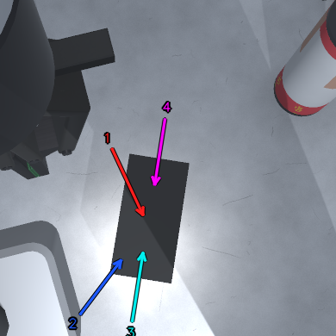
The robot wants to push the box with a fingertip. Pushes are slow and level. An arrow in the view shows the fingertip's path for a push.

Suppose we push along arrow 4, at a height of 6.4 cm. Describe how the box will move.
It slides along with almost no turn.

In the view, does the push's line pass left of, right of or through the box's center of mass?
Through it

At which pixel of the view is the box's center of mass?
(148, 222)

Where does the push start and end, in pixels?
From (165, 119) to (154, 184)
